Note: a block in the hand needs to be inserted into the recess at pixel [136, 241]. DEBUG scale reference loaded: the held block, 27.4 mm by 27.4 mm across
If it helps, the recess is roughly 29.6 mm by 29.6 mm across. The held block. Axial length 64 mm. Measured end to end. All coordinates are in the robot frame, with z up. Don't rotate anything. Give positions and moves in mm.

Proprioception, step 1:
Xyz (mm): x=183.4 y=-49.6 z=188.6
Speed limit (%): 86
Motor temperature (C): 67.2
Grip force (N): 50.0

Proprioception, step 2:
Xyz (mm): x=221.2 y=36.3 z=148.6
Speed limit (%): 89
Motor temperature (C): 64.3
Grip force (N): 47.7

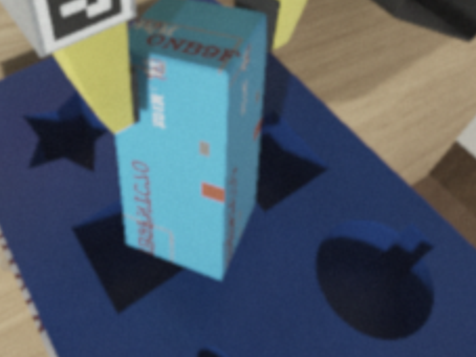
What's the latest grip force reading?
47.7 N
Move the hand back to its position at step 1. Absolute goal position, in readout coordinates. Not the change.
x=183.4 y=-49.6 z=188.6
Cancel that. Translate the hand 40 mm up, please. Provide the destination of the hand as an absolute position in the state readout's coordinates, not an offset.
x=221.2 y=36.3 z=188.6
